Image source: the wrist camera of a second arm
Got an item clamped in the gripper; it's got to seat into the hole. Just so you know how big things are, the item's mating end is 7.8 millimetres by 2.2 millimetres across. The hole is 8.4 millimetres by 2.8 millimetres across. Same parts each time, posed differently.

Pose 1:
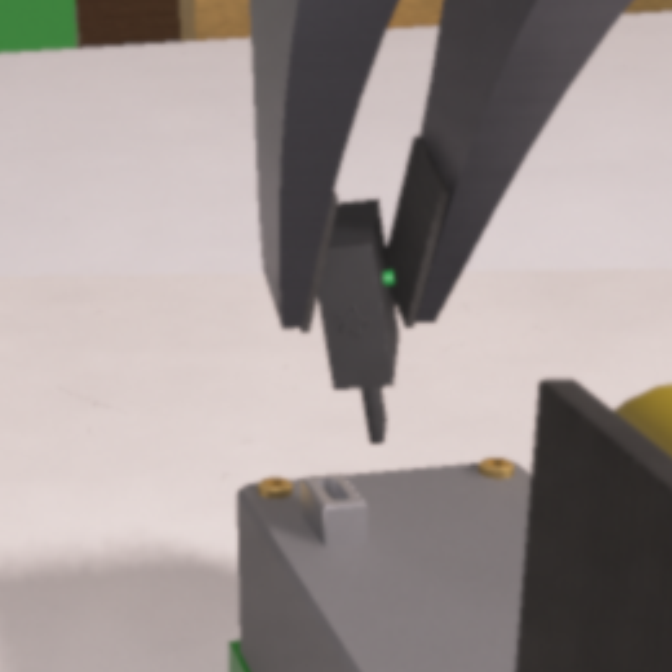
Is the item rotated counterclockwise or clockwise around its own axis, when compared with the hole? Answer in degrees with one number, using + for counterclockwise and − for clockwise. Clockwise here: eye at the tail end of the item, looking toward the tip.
-22
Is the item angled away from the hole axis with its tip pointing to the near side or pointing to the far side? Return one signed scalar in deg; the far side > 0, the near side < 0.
8
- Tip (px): [378, 431]
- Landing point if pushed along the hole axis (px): [378, 494]
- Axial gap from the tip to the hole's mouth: 9.4 mm

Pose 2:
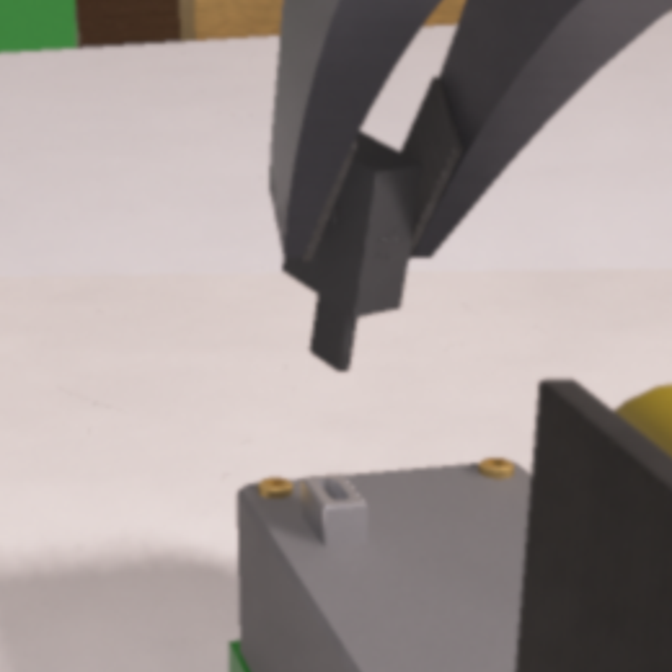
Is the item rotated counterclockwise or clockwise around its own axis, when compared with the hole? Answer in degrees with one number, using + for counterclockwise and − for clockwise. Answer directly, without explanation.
22
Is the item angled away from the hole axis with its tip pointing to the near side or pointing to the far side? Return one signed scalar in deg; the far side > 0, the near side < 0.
9
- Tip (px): [329, 360]
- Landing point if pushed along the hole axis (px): [330, 495]
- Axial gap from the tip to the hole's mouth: 20.1 mm

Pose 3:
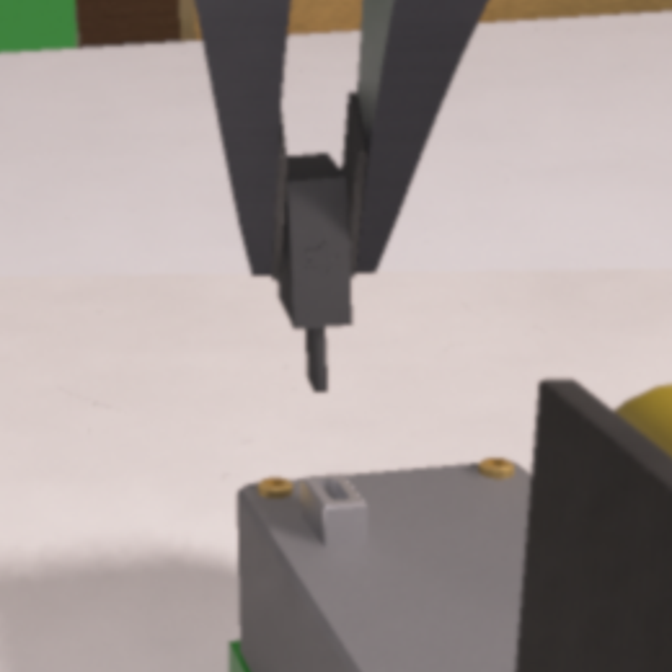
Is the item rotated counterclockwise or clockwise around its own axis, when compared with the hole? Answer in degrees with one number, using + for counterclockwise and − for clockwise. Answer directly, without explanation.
-7
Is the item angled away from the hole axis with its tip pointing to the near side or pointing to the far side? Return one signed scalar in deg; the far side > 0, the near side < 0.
1
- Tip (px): [317, 384]
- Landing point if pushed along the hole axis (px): [319, 484]
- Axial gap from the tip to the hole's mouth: 15.3 mm

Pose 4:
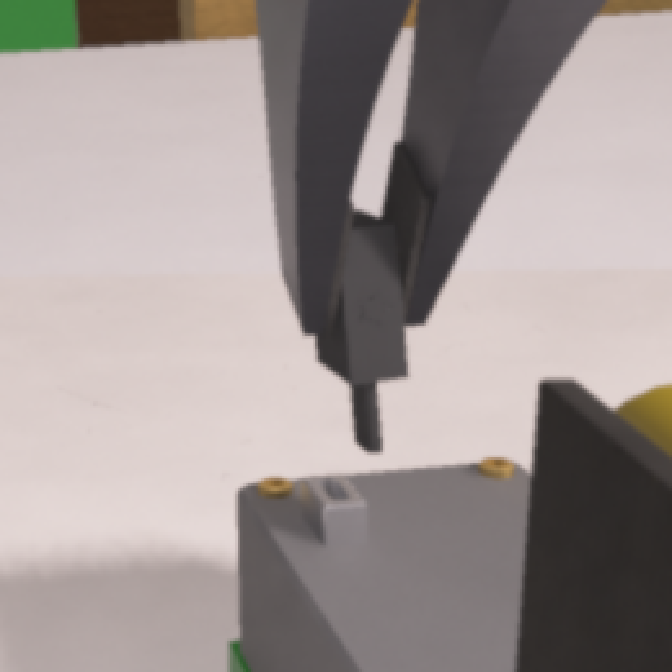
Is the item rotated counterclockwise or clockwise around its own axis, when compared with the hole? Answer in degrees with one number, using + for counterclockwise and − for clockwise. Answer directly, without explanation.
0
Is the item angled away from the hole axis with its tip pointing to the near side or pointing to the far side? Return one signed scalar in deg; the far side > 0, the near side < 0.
-5
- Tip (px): [368, 447]
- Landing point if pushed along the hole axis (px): [369, 506]
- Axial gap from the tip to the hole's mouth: 8.9 mm

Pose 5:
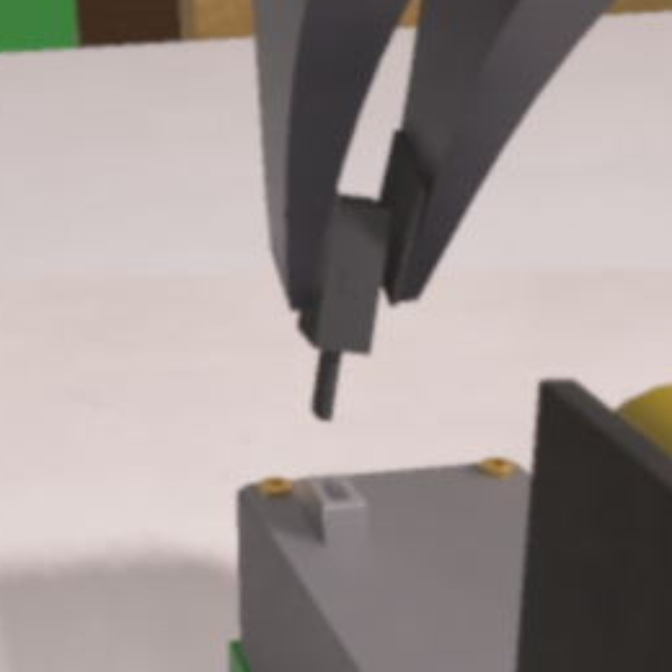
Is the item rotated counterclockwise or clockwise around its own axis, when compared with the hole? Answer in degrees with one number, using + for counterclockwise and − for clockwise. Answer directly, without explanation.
-7
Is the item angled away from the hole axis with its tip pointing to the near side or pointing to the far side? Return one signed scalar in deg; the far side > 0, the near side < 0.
-8
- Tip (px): [320, 415]
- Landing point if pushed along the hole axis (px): [321, 472]
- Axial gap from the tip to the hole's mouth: 8.9 mm

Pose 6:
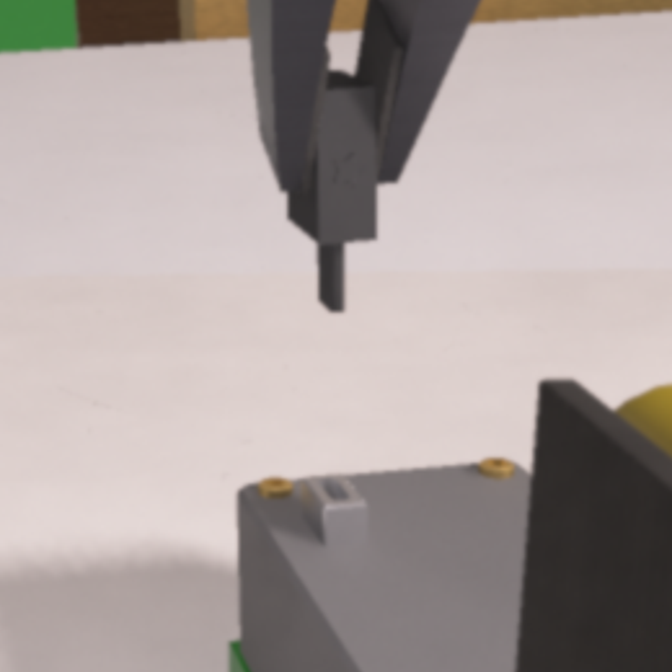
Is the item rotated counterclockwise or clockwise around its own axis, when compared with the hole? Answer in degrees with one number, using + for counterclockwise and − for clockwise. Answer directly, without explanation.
0
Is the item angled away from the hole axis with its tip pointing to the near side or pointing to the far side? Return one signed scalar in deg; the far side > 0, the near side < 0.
0
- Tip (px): [331, 306]
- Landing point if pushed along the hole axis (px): [333, 489]
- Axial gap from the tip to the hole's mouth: 27.5 mm

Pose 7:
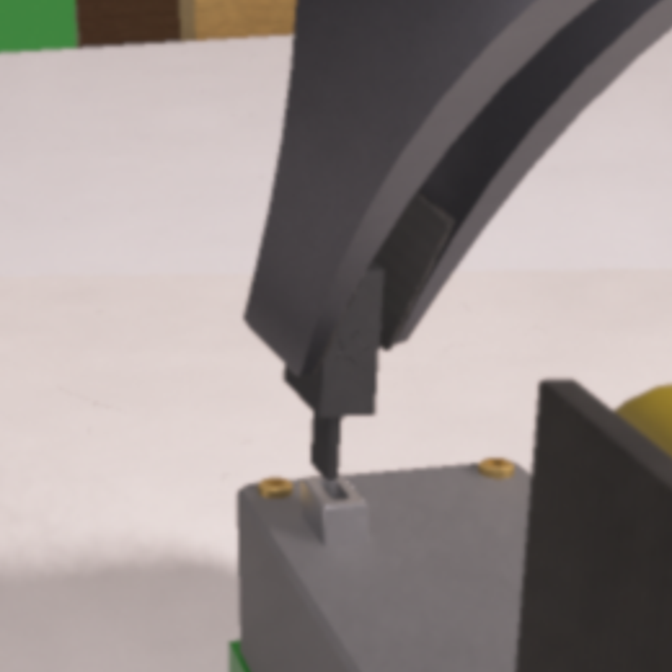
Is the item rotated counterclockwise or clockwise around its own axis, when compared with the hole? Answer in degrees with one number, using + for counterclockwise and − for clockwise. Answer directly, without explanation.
3
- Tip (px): [324, 470]
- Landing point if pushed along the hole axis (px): [324, 488]
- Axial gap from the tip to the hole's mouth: 2.8 mm

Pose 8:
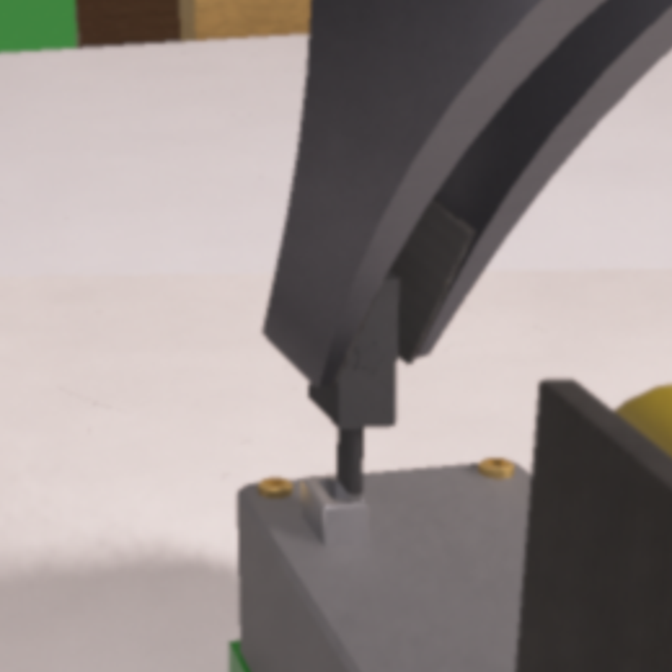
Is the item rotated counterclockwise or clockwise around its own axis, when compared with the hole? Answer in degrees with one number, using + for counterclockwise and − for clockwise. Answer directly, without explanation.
-1
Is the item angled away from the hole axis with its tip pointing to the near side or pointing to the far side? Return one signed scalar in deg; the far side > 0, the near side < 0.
-3
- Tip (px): [349, 486]
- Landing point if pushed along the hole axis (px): [349, 491]
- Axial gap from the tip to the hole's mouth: 0.8 mm
